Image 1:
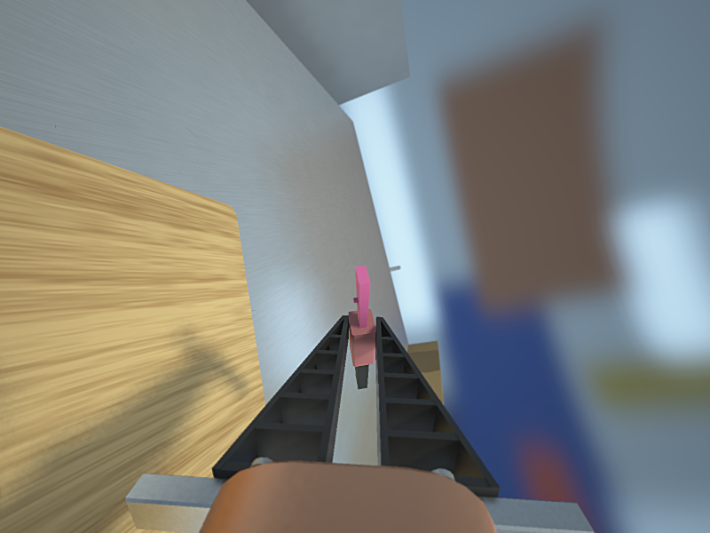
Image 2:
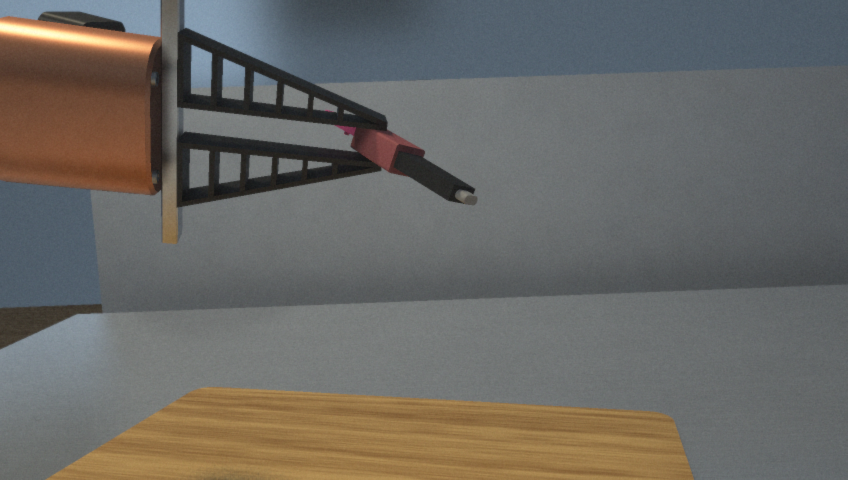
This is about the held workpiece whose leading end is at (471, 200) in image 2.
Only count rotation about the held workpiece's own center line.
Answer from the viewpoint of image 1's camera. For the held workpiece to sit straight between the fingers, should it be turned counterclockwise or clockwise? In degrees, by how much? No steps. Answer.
clockwise, 13 degrees
